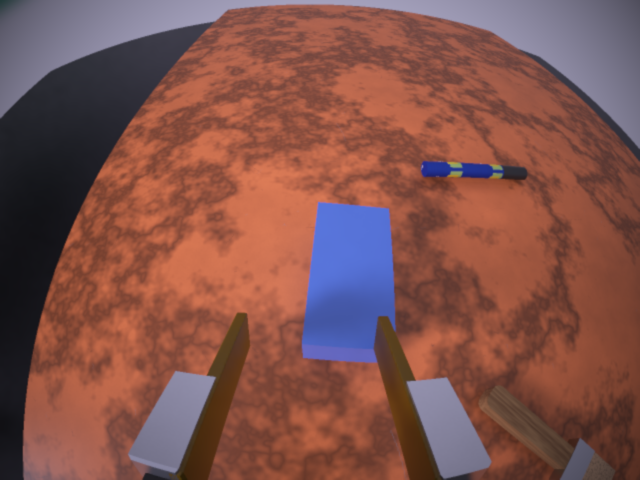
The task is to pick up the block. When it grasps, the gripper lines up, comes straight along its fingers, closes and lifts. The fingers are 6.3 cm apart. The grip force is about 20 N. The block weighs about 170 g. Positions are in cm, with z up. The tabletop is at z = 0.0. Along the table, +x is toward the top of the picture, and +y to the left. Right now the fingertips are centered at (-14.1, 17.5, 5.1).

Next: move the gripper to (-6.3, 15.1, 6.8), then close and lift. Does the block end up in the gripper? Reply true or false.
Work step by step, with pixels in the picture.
Open fingertips: (300, 190) and (404, 194)
Their height above the table: 6.8 cm
Way in: clear.
Between the pads: nothing. They close 3.1 cm to the side of it.
Answer: false
